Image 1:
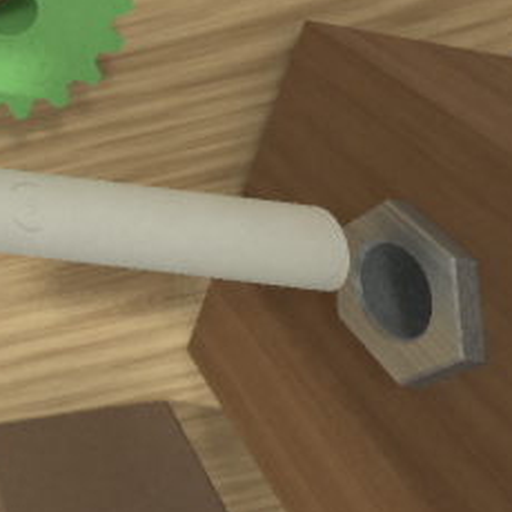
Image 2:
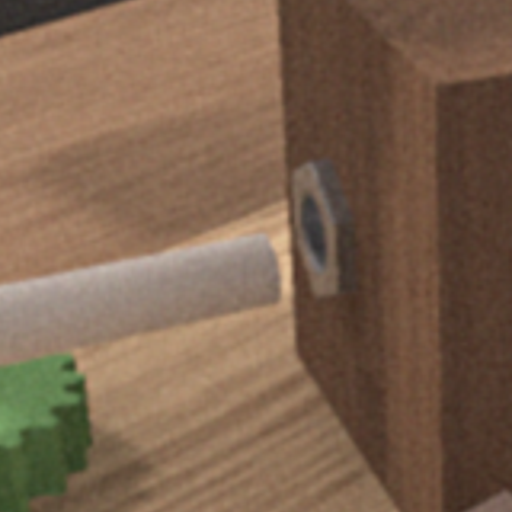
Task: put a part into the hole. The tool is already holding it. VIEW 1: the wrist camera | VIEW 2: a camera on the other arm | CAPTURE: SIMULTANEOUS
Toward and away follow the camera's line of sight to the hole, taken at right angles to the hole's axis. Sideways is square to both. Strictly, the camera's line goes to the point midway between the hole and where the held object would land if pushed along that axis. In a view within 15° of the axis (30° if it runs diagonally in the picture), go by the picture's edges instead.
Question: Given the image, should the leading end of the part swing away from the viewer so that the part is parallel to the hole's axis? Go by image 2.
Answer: No
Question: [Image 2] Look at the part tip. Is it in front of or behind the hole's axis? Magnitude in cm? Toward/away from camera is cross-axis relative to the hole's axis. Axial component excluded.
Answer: 0.37 cm behind
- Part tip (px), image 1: (320, 247)
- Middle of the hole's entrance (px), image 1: (390, 288)
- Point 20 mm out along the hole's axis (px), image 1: (266, 267)
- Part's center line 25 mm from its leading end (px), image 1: (168, 229)
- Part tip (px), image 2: (268, 268)
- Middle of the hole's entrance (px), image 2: (313, 231)
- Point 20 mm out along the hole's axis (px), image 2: (192, 253)
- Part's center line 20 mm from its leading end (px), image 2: (148, 294)
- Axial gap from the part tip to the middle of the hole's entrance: 0.75 cm
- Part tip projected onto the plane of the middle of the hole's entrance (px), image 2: (312, 260)
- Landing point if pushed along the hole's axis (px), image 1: (364, 255)
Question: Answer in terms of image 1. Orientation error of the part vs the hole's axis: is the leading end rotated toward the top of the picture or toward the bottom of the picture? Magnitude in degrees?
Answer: 3° up
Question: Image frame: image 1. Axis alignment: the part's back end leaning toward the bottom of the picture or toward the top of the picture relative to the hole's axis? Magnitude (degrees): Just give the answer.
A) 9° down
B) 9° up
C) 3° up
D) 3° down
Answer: D
